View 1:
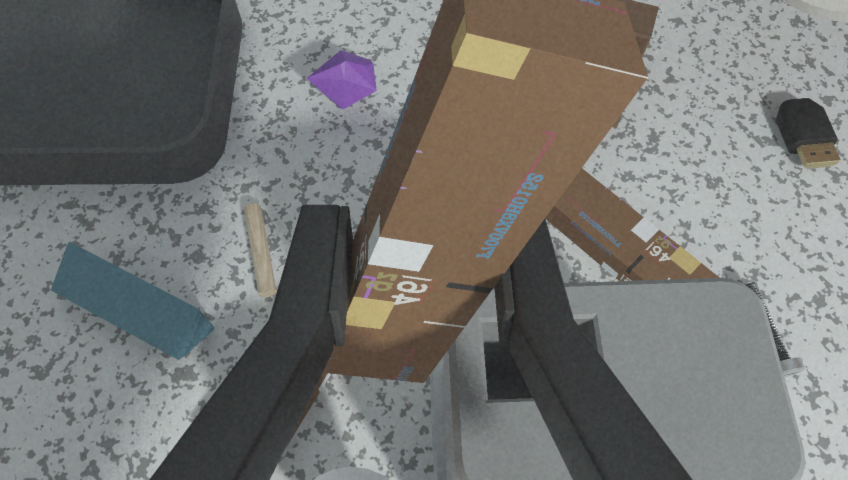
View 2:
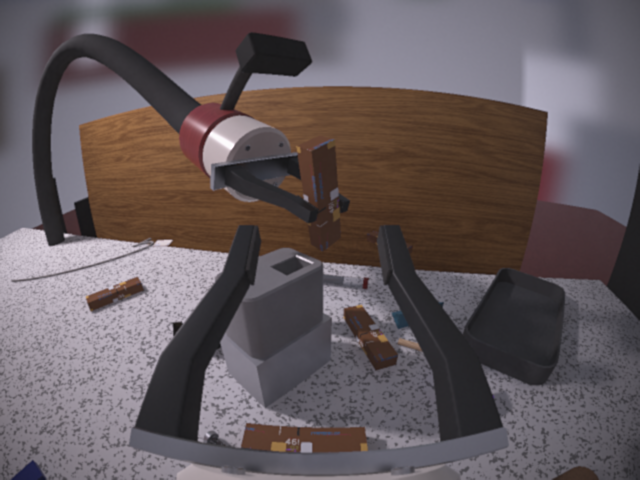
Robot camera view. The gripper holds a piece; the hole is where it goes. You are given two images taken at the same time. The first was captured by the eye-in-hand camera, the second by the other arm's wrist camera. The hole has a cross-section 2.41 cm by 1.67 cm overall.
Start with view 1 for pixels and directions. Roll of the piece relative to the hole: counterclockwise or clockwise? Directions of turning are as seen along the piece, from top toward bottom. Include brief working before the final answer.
Across its bottom, its midline runs from [323, 342] to [422, 353]
Matched to the hole, that would run from [323, 343] to [422, 351]
So it's rolled about 2° clockwise
Answer: Clockwise
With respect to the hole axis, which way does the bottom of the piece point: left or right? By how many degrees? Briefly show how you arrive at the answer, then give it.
Bottom at [374, 347]
50 mm back along its center line: [457, 193]
If it were straight, that would be at [349, 236]
The difference has a component of 93.3 px right
At about 7.22 px/mm, that's 93.3 / 7.22 = 12.9 mm
Its top leans asin(12.9 / 50) = 15° that way, so its bottom points left
Answer: Left, 15°
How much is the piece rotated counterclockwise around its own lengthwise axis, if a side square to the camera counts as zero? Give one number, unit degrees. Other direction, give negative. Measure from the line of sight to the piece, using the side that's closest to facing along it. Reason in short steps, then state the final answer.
Across its bottom, its midline runs from [323, 342] to [422, 353]
Square to the camera, that would run from [329, 323] to [419, 372]
So it's rolled about 24° counterclockwise
Answer: 24
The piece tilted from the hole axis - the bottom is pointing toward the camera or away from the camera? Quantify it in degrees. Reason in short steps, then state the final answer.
Bottom at [374, 347]
50 mm back along its center line: [457, 193]
If it were straight, that would be at [349, 236]
The difference has a component of 69.2 px away from the camera
At about 6.45 px/mm, that's 69.2 / 6.45 = 10.7 mm
Its top leans asin(10.7 / 50) = 12° that way, so its bottom points toward the camera
Answer: Toward, 12°
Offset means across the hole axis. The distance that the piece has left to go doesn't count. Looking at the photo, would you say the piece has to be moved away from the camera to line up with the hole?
Yes
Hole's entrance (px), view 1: [542, 356]
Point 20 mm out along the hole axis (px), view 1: [559, 325]
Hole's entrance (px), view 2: [292, 264]
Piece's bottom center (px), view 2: [326, 241]
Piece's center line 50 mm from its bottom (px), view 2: [320, 185]
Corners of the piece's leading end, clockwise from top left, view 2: [310, 244], [328, 230], [341, 237], [323, 251]
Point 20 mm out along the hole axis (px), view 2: [290, 238]
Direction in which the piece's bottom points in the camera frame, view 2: [0.09, 0.74, 0.66]
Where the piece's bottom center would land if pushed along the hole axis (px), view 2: [325, 250]
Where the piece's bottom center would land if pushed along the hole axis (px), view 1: [376, 358]
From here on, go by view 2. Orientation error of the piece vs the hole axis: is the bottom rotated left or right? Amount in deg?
Right, 6°
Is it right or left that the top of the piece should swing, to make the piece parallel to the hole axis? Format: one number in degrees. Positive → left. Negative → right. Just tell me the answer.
-6
